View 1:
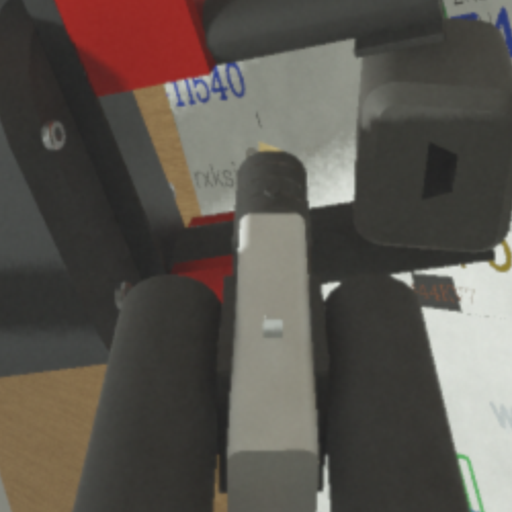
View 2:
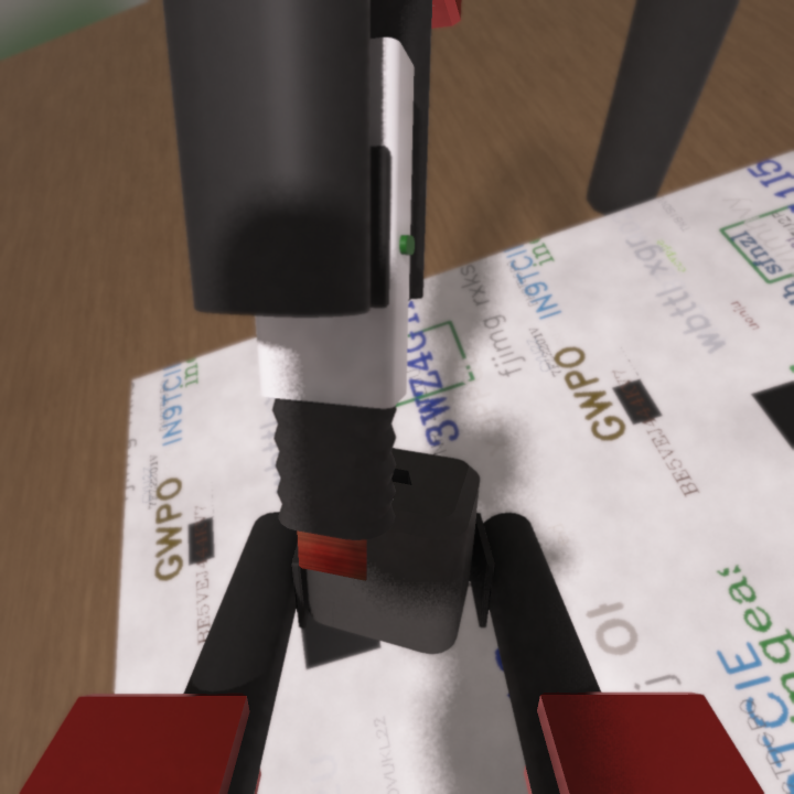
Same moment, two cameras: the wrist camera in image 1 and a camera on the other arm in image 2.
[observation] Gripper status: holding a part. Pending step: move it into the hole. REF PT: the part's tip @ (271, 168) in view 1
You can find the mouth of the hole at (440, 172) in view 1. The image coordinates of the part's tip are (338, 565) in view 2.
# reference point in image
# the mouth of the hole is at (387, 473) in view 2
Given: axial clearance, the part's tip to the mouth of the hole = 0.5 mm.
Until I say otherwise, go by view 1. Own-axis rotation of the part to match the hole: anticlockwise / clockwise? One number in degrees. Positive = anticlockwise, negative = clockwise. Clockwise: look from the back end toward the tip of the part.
-1.3
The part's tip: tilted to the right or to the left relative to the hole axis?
Left
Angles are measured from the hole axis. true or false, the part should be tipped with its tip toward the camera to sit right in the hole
true
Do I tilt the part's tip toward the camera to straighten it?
Yes.
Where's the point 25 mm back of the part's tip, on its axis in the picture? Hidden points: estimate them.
(272, 272)
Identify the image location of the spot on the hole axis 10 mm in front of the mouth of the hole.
(445, 212)
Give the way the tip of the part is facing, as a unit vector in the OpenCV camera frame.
[-0.04, -0.39, 0.92]
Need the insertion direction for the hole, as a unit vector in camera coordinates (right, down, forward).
[0.07, -0.42, 0.90]
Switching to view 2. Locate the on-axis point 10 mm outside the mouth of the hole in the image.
(388, 425)
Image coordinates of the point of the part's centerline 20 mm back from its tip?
(335, 428)
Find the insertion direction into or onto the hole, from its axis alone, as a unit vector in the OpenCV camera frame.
[-0.02, 0.93, 0.38]
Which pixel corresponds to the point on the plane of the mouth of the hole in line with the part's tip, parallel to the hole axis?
(338, 568)
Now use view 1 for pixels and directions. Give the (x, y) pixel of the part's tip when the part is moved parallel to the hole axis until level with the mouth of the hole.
(272, 166)
